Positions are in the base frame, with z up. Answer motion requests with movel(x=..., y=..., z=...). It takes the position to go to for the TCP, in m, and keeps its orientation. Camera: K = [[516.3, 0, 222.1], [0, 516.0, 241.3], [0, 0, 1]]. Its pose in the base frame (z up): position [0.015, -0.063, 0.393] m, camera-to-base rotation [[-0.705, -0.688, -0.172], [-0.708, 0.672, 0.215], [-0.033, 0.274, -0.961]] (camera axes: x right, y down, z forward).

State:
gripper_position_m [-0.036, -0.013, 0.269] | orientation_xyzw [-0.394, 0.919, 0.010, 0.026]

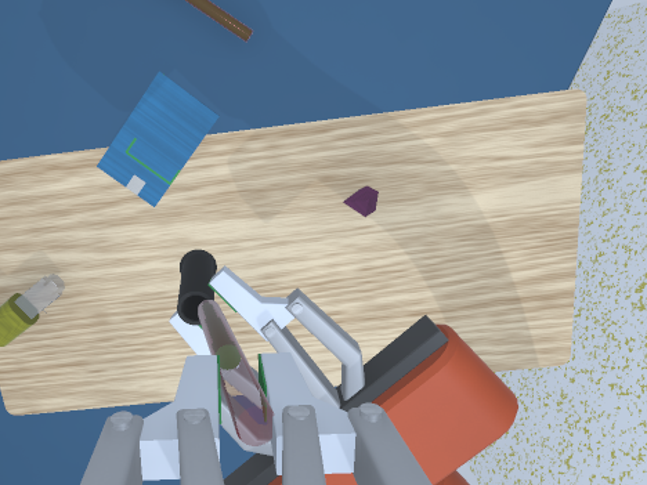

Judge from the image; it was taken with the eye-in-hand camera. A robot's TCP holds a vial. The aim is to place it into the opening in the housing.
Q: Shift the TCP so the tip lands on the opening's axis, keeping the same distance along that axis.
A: movel(x=-0.032, y=-0.009, z=0.269)
